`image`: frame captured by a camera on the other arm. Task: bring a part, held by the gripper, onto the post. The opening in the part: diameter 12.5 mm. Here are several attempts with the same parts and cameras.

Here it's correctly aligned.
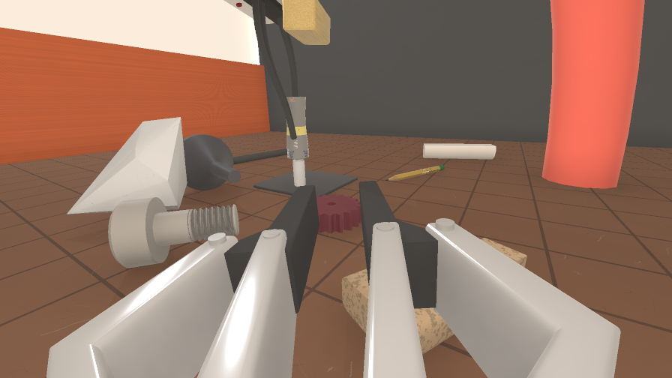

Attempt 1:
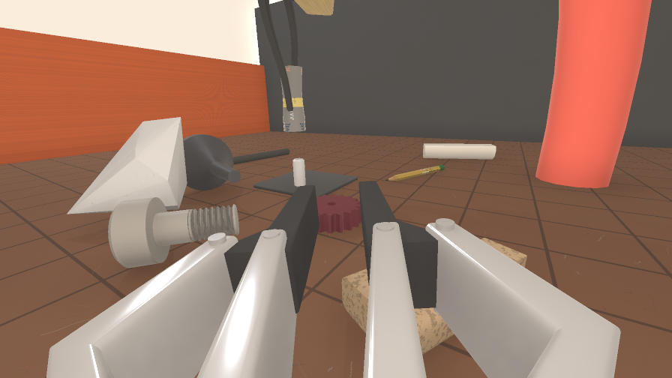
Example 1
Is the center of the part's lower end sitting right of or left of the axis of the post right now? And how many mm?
Left, 1.8 mm

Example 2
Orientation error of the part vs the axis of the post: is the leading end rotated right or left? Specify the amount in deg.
0°
